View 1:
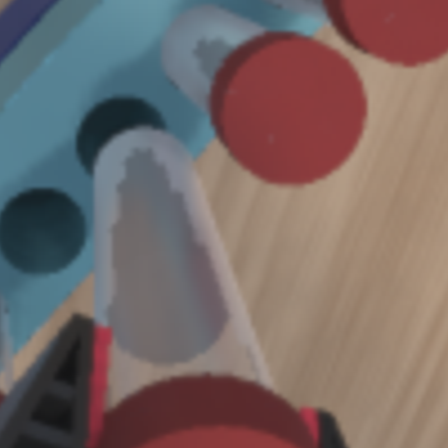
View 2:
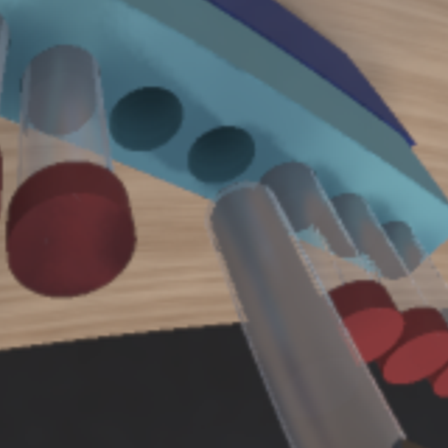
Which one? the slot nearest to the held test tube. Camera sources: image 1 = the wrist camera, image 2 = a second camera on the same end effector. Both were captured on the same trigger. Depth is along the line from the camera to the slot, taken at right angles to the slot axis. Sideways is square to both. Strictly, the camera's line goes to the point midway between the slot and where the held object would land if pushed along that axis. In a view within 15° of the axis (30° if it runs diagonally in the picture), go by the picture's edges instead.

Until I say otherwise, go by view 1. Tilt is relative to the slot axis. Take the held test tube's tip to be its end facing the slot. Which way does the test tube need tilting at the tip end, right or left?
Left
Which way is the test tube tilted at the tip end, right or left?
Right
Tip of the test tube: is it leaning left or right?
Right.
